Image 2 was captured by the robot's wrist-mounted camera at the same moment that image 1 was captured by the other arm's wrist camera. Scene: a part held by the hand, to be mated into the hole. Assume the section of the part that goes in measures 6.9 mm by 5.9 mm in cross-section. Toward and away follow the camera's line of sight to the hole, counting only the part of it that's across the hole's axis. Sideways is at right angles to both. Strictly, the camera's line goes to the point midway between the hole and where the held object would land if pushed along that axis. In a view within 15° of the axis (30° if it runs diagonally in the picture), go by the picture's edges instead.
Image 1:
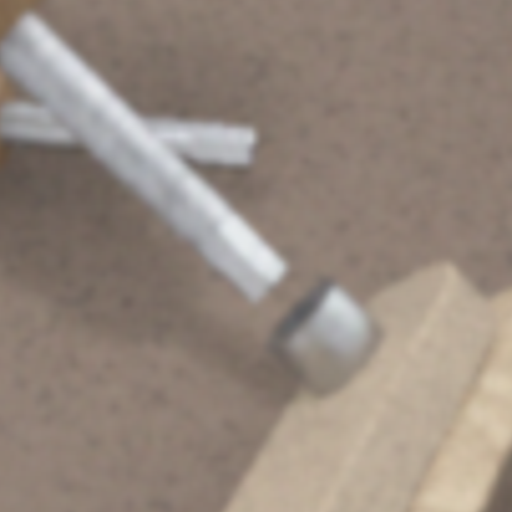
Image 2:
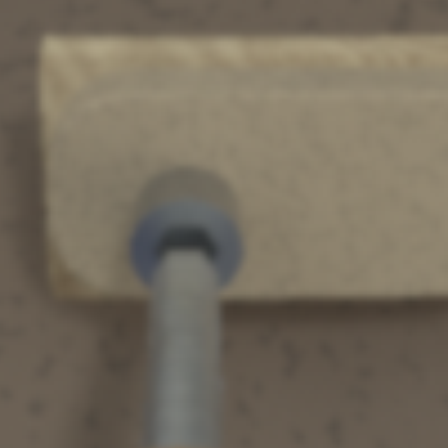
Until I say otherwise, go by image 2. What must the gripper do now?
It's lined up and straight, so guide it straight in.
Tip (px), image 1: [268, 285]
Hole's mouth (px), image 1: [298, 315]
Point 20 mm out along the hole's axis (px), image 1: [185, 205]
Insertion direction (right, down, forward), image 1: [0.72, 0.64, 0.26]
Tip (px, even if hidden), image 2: [185, 274]
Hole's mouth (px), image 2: [186, 251]
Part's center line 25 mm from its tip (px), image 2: [182, 405]
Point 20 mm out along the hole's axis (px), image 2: [184, 345]
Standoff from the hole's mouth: 5.5 mm
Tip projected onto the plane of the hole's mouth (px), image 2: [185, 251]
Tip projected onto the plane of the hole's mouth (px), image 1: [298, 315]
